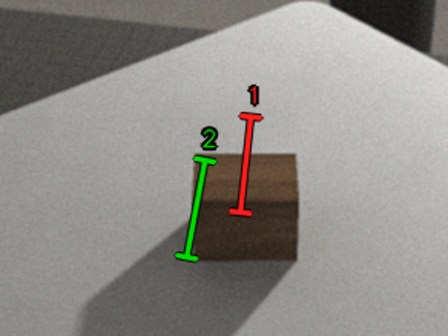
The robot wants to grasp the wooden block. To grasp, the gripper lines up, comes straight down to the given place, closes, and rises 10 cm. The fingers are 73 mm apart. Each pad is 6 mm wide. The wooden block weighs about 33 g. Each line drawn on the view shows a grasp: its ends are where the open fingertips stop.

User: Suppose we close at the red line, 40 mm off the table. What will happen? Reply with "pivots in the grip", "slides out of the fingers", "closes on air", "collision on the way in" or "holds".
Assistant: closes on air
